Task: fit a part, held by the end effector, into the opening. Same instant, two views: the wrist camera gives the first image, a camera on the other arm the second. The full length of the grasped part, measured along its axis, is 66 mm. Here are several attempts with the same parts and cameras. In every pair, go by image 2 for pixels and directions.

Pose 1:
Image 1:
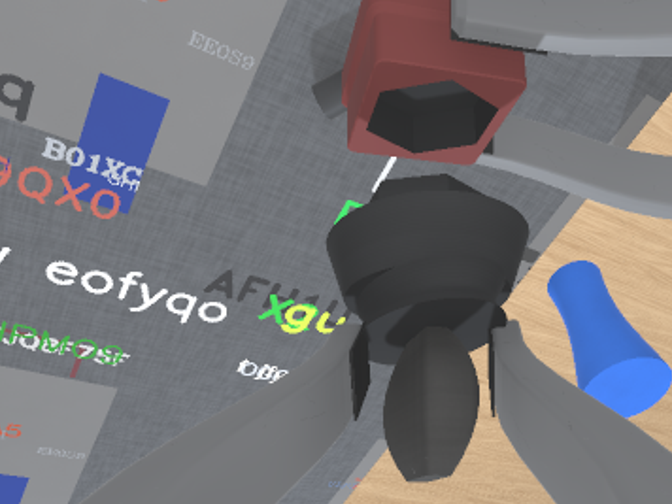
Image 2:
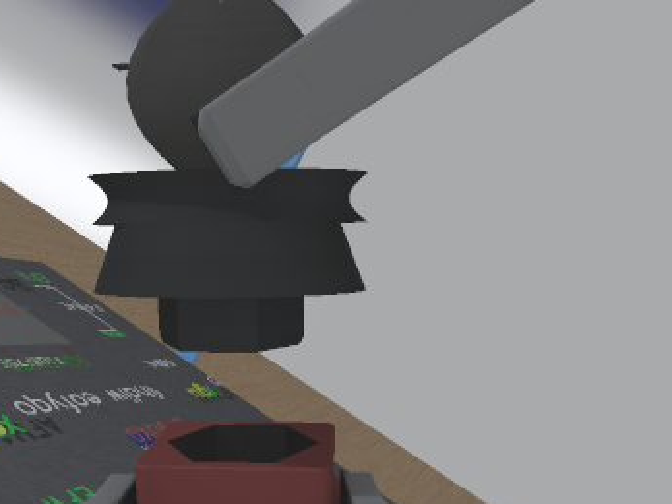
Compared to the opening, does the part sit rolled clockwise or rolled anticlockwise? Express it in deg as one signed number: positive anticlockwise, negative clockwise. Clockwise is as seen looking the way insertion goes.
-2
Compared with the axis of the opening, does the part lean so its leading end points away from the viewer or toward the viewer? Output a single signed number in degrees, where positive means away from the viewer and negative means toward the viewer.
-2
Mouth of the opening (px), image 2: (242, 442)
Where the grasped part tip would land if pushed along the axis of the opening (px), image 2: (234, 439)
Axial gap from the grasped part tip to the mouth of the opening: 21.8 mm

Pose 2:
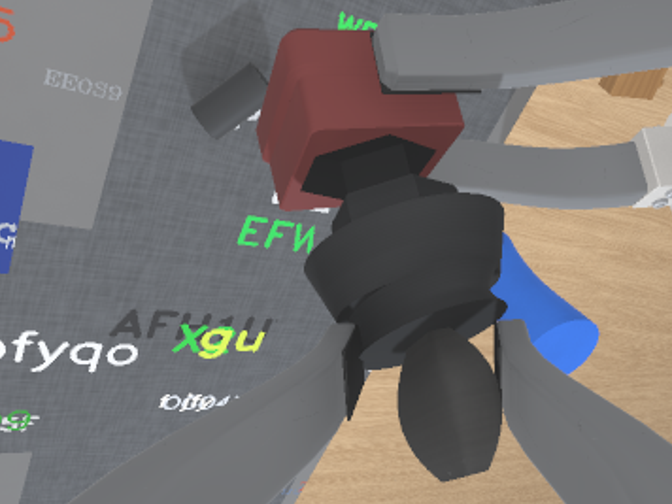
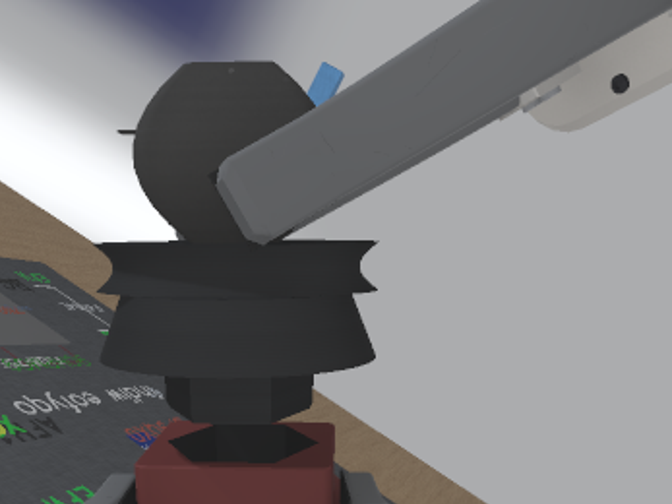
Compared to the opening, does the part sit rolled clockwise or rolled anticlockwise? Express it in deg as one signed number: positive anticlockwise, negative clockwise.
+1
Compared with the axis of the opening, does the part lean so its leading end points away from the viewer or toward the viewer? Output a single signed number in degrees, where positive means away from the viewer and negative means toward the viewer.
0
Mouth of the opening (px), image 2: (242, 442)
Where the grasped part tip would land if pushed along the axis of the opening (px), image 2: (240, 447)
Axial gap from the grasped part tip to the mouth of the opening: 8.8 mm

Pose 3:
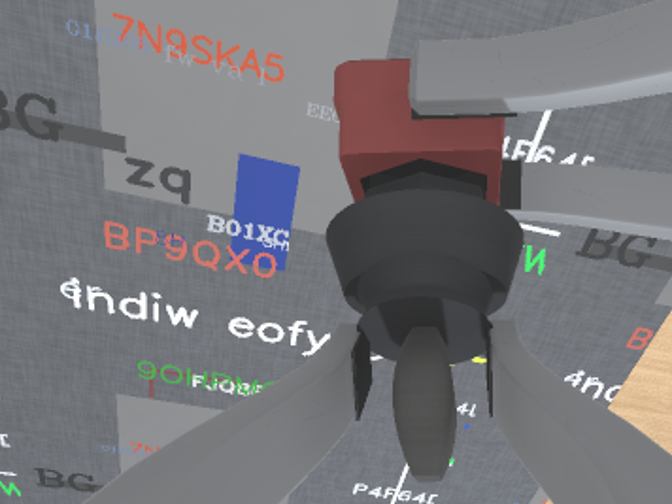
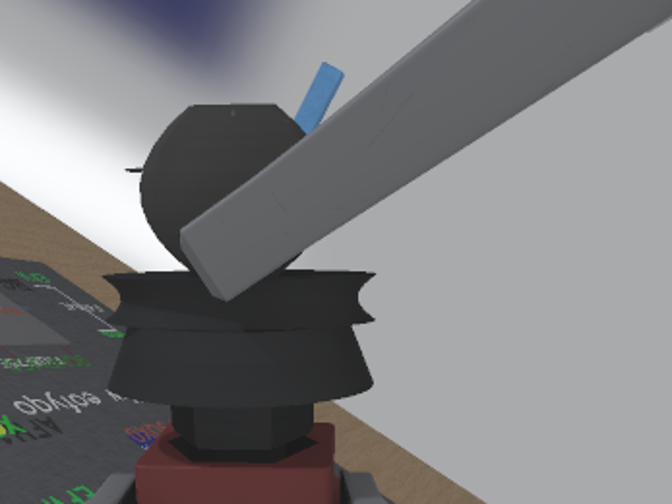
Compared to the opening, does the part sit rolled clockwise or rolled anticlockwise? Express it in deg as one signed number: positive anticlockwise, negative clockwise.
0
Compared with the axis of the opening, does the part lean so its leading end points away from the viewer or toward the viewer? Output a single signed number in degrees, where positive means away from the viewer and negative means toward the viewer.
0
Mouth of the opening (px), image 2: (242, 442)
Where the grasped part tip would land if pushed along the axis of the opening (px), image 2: (242, 442)
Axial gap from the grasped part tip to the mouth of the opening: 2.3 mm

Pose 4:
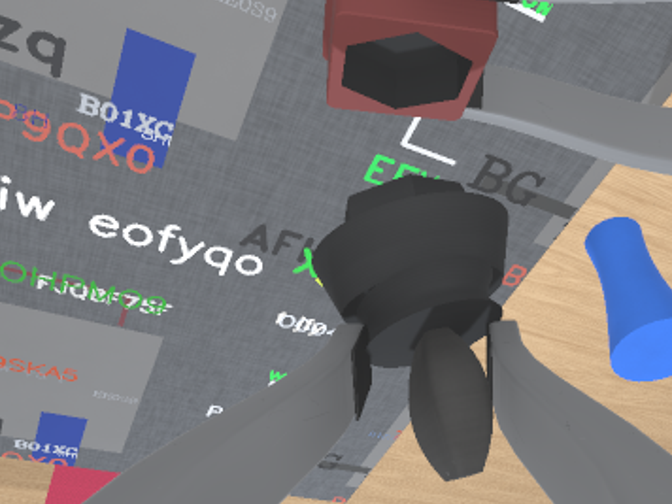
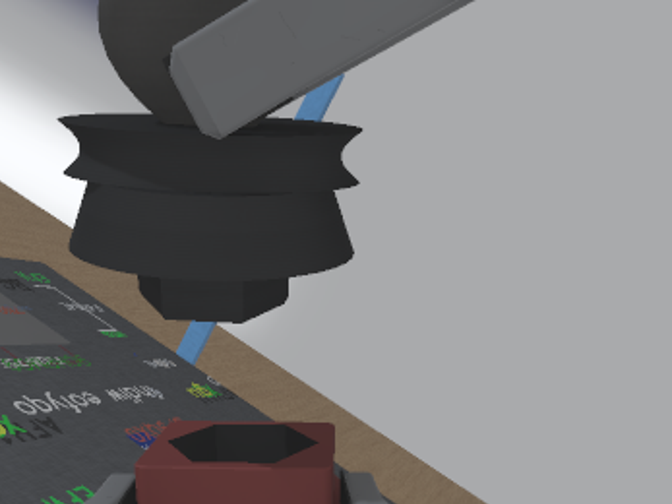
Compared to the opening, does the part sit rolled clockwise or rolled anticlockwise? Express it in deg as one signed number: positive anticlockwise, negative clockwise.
+1
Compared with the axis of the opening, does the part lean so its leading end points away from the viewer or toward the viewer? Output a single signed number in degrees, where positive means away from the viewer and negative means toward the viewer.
+13
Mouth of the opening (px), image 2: (242, 442)
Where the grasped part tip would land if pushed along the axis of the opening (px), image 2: (218, 441)
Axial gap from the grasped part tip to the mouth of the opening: 31.2 mm

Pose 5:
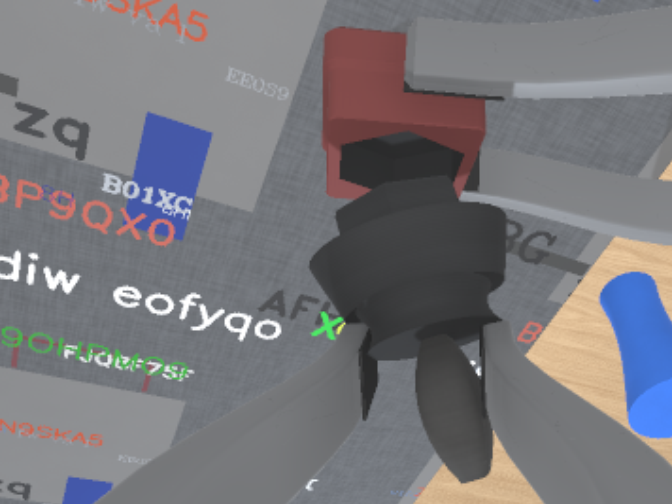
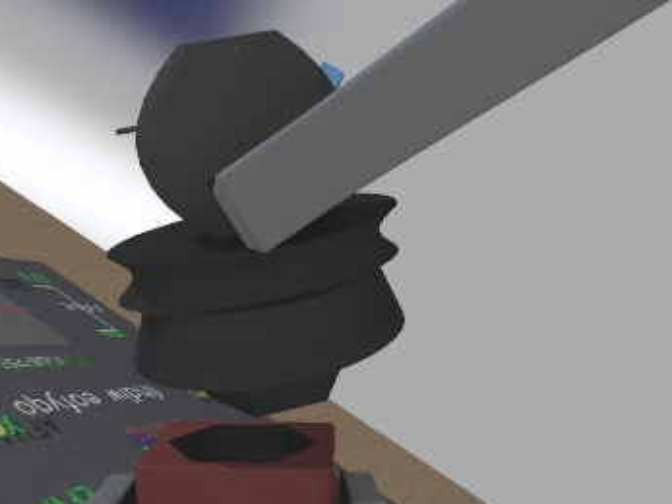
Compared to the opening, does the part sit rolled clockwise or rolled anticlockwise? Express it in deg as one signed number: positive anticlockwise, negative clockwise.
+18
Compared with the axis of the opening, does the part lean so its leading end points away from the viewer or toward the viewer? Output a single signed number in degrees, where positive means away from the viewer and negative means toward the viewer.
+16
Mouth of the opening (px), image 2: (242, 442)
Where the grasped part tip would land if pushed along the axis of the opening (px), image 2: (277, 440)
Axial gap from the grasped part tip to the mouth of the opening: 13.4 mm

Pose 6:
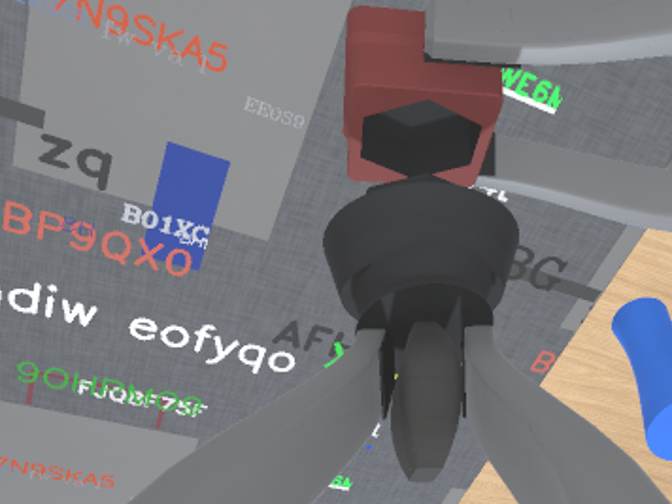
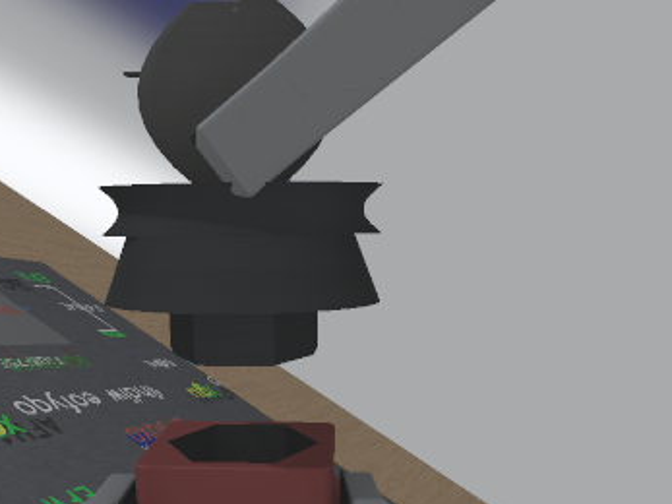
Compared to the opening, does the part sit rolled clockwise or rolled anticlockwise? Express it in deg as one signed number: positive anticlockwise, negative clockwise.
0
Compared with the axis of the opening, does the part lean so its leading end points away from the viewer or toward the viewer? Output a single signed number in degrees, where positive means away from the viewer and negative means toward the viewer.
0
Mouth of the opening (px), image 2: (242, 442)
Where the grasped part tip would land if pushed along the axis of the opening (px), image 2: (245, 441)
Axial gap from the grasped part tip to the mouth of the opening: 19.7 mm
